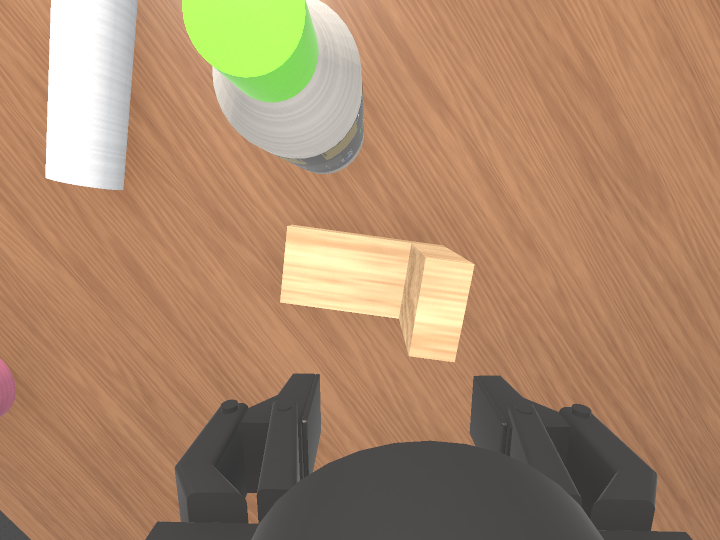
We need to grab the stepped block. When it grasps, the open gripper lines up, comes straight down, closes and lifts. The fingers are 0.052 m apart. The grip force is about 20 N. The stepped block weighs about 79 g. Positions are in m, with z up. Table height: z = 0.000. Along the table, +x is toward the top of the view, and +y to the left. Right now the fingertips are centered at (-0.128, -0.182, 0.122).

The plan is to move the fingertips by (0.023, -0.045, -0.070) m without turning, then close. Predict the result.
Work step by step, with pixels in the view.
Open fingertips: (422, 288) and (522, 288)
Their height above the table: 0.052 m
Way in: a finger hits the stepped block at (428, 275).
Answer: A finger hits the stepped block on the way in.
